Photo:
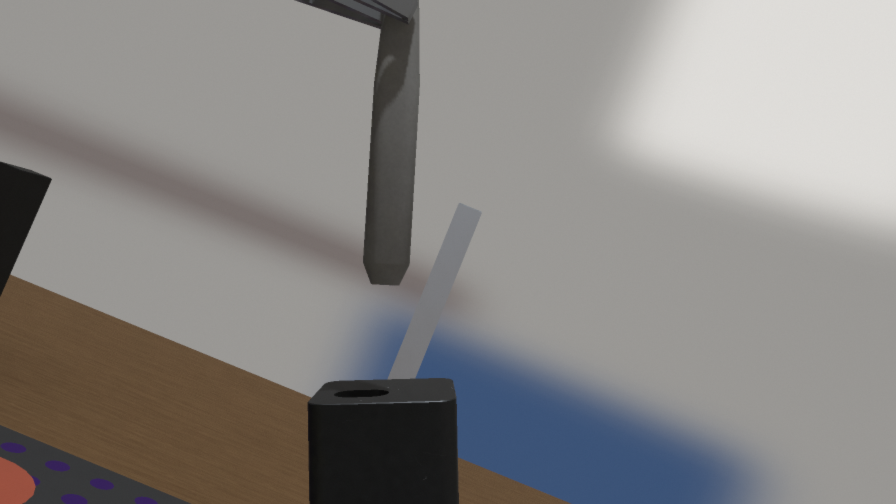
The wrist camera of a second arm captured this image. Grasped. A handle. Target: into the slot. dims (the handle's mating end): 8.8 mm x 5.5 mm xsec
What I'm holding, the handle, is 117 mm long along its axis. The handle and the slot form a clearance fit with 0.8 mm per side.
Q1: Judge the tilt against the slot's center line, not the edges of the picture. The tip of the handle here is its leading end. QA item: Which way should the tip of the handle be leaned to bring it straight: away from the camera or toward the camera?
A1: The tip should be leaned 2° away from the camera.
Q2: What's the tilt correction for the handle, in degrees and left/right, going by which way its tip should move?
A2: 5° right
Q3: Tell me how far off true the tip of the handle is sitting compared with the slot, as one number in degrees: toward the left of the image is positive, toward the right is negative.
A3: 5°
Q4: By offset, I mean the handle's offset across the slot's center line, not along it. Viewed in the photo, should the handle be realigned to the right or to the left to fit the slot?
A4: Left
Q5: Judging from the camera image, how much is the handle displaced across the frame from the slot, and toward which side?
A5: 4.7 mm toward the right
